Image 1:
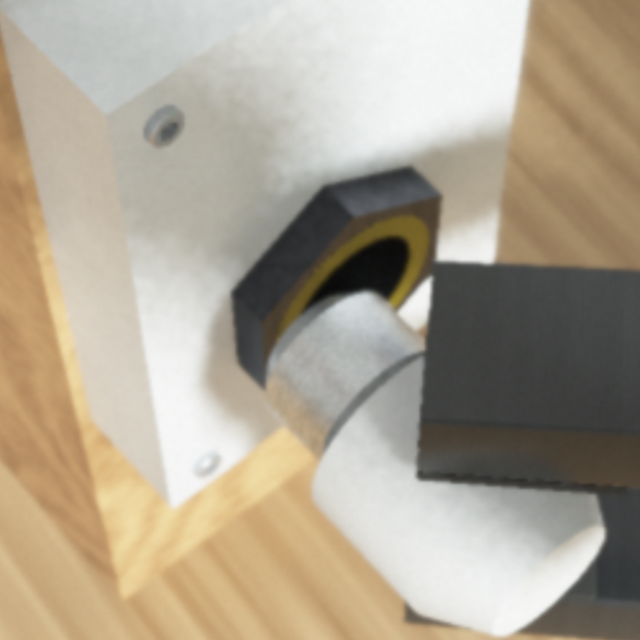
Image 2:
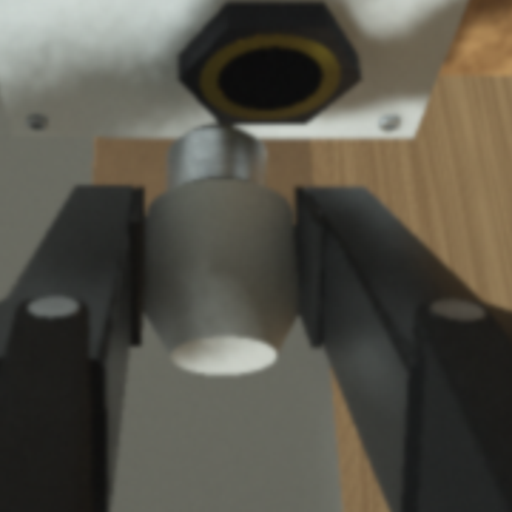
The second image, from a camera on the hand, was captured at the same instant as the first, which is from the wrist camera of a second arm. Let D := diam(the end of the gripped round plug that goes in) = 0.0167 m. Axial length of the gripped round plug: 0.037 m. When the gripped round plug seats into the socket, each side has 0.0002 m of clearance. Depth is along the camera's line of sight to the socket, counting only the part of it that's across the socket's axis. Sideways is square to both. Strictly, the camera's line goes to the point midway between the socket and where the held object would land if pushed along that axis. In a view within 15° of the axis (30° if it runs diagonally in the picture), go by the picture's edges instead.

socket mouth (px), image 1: (353, 295)
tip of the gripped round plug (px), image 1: (310, 339)
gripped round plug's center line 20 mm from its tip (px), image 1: (437, 467)
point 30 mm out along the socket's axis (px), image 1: (536, 477)
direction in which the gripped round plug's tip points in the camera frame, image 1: [-0.66, -0.69, 0.31]
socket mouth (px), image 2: (269, 79)
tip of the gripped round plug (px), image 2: (216, 143)
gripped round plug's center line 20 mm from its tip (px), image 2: (219, 251)
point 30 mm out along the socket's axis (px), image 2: (283, 247)
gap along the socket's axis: 5.4 mm
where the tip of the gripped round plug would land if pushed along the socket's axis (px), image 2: (215, 117)
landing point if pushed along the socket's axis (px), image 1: (278, 306)

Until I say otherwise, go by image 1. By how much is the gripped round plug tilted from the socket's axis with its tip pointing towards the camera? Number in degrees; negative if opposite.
0

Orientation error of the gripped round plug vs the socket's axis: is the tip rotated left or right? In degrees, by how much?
0 deg

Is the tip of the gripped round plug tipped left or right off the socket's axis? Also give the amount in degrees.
0 deg

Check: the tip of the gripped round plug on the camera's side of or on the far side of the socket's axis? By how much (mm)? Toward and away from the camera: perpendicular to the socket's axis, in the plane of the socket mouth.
camera's side, 11.8 mm

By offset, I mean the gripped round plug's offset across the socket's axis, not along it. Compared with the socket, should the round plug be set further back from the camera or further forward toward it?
Further back

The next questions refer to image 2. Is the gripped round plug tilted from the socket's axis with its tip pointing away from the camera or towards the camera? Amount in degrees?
0 deg

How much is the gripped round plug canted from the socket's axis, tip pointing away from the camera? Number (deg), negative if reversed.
0
